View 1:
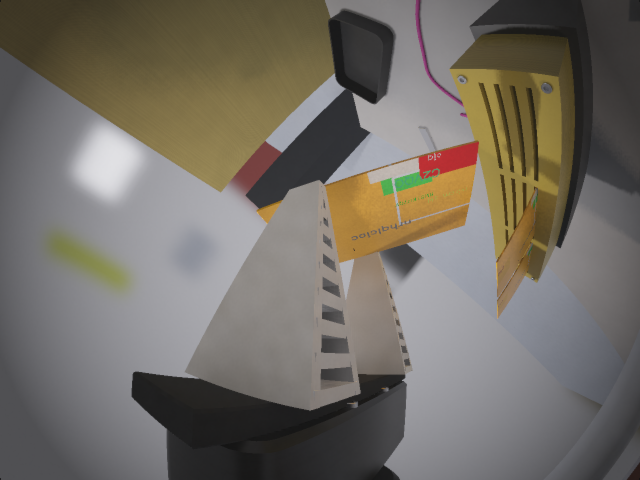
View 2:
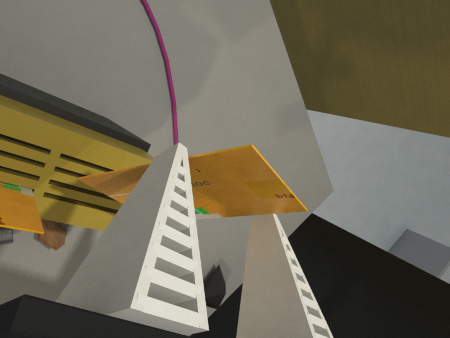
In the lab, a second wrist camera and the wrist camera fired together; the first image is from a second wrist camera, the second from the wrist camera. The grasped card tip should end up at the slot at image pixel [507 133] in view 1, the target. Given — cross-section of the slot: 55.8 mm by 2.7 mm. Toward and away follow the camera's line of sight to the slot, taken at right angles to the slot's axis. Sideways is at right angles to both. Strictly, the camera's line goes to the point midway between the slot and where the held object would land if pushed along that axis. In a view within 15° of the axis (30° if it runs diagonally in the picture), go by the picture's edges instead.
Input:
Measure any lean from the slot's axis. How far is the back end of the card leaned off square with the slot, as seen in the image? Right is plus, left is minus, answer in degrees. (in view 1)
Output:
-34.6°

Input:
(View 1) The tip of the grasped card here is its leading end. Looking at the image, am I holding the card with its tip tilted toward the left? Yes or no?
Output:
No

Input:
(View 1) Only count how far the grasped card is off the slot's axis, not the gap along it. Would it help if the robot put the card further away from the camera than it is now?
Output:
No

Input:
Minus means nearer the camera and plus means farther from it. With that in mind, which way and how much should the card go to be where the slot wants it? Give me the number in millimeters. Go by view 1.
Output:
-3 mm

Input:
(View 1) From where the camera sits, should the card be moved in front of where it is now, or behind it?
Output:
in front

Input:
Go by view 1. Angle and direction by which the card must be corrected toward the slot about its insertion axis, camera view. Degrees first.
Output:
11.8° counterclockwise

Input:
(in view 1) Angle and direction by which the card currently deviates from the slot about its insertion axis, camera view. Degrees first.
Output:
11.8° clockwise
